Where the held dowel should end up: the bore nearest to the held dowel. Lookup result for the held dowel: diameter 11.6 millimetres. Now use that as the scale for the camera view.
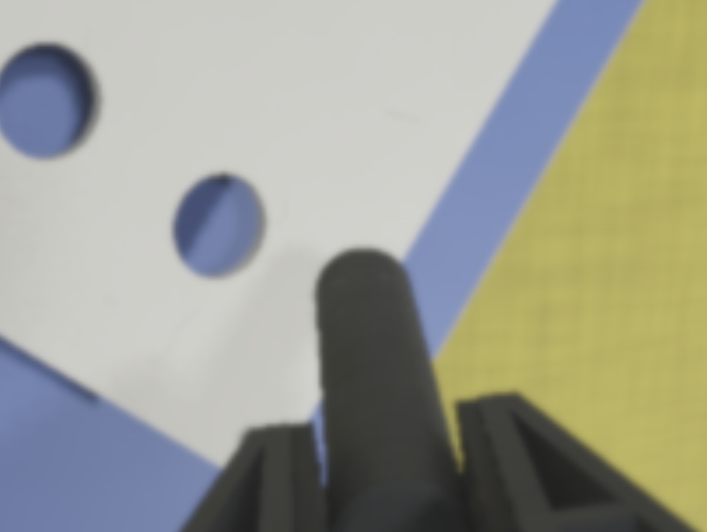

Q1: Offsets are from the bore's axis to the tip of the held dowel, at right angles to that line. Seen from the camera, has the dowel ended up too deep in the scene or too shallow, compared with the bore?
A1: Too deep

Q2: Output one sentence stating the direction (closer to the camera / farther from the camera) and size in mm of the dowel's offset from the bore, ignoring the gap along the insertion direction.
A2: The dowel is 1.4 mm farther from the camera.

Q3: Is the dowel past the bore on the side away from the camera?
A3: Yes

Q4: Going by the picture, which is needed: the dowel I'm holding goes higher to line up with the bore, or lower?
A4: higher

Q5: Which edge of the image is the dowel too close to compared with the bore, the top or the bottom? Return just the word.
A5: bottom

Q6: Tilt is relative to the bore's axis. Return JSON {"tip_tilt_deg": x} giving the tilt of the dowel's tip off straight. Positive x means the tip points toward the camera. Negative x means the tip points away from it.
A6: {"tip_tilt_deg": -28}

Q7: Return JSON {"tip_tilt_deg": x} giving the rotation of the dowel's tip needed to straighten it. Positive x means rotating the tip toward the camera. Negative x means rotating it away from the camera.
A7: {"tip_tilt_deg": 28}

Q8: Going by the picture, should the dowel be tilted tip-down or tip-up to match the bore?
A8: tip-down

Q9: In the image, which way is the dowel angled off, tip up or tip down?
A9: Tip up

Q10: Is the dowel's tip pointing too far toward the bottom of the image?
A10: No
